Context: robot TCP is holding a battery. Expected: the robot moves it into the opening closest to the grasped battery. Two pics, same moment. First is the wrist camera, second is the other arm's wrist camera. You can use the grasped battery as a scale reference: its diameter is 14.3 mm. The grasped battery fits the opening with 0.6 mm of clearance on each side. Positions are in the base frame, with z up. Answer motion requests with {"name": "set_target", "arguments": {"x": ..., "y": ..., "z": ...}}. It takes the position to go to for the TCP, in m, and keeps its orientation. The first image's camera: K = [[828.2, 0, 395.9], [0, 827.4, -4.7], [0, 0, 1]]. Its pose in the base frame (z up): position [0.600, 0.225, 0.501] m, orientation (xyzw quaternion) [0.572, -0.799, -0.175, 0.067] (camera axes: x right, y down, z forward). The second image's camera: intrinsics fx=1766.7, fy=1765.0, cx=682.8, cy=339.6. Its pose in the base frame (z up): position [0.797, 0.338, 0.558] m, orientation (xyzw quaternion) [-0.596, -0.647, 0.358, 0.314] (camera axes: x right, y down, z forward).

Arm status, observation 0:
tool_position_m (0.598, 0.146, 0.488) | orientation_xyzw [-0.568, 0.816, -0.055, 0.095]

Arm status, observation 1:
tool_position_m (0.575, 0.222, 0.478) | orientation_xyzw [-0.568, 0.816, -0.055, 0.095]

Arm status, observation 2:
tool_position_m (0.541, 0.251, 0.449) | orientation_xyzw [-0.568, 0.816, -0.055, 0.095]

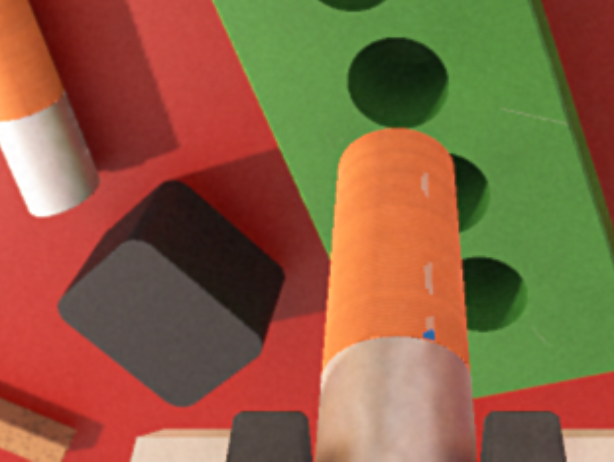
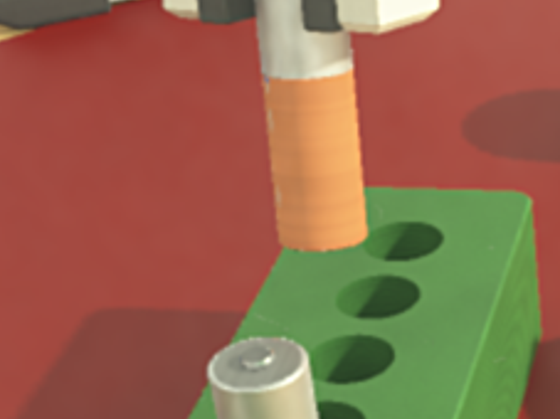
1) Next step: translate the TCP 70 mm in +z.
{"name": "set_target", "arguments": {"x": 0.541, "y": 0.251, "z": 0.519}}
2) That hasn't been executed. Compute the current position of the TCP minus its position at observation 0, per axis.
(-0.057, 0.105, -0.039)
